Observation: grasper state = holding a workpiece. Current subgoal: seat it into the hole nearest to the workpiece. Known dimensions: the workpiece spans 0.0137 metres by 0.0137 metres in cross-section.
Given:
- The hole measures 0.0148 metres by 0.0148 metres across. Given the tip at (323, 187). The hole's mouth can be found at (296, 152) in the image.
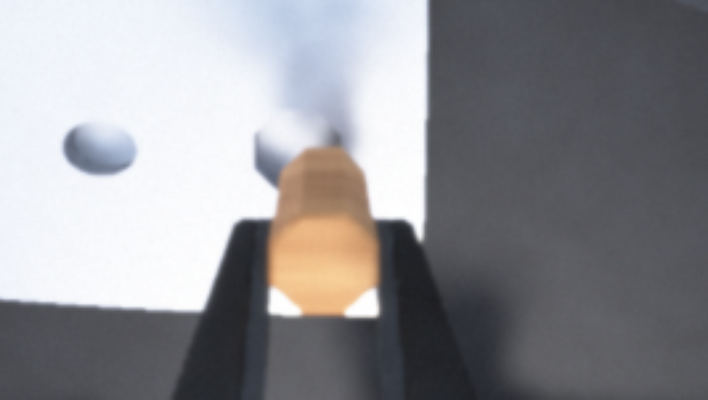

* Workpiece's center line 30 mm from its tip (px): (323, 249)
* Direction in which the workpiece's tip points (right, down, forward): [0.00, -0.16, 0.99]
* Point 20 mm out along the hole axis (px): (286, 186)
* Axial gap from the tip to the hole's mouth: 7.4 mm
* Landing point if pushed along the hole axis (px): (325, 174)
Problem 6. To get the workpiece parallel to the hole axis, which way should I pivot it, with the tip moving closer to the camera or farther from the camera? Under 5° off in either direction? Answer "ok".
ok
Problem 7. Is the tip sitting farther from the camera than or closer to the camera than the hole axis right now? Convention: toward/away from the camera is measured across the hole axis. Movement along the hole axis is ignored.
Farther
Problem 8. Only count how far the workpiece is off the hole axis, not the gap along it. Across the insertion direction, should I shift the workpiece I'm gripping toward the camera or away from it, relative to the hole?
I should shift it toward the camera.
